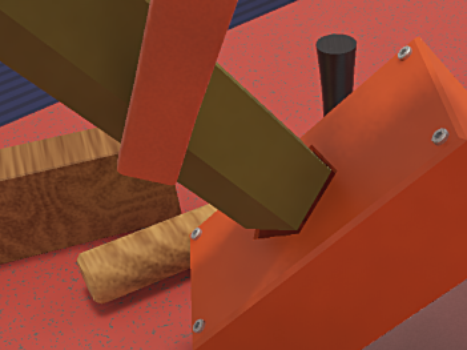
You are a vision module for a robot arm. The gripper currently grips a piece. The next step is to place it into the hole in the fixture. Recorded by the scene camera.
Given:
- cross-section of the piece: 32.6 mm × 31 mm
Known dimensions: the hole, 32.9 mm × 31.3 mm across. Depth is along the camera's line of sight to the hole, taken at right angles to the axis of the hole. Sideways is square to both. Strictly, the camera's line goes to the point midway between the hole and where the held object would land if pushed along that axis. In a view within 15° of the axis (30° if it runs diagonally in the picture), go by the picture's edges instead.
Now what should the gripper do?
Swing the piece's back end 14 deg away from the camera, pivoting on its tip. Then slide it straight in.

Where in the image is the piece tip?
[283, 187]

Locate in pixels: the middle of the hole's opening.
[291, 194]

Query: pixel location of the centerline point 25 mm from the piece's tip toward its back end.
[231, 146]

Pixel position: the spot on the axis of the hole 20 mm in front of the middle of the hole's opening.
[244, 157]

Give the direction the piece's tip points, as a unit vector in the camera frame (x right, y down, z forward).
[0.53, 0.32, 0.79]

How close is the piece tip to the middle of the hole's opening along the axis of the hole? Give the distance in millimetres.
3.8 mm

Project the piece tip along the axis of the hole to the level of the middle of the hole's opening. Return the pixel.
[292, 194]

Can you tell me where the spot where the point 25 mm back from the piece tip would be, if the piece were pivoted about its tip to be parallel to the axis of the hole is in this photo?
[221, 139]
